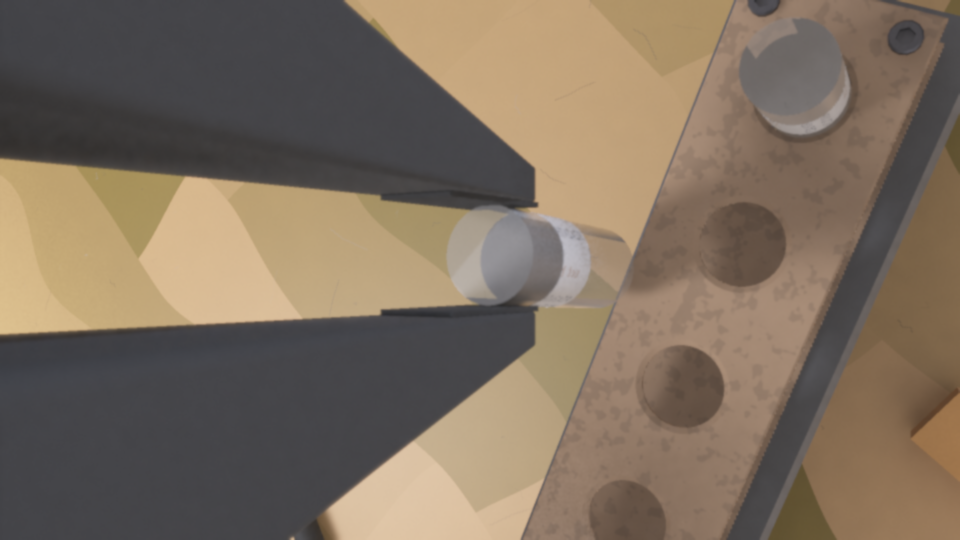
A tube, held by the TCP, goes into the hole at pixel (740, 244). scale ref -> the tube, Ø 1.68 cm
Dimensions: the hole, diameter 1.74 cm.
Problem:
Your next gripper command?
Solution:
Tilt the tube's rear end 5.4° to the right and 2.6° toward the bottom of the picture, pivoting on its tip. Move the tube 28.0 mm to the right and 4.8 mm toward the top of the picture. Then guide it straight in.
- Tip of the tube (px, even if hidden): (597, 268)
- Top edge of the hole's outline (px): (740, 201)
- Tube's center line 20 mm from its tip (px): (554, 262)
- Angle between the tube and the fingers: 2.9°
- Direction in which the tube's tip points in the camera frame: [0.52, 0.04, 0.85]
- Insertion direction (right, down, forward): [0.43, 0.00, 0.90]
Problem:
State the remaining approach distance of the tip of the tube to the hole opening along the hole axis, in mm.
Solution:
Hard to tell from nearly end-on: about 0 to 16 mm. A side view would help.
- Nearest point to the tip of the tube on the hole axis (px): (734, 243)
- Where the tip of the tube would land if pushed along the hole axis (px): (608, 268)
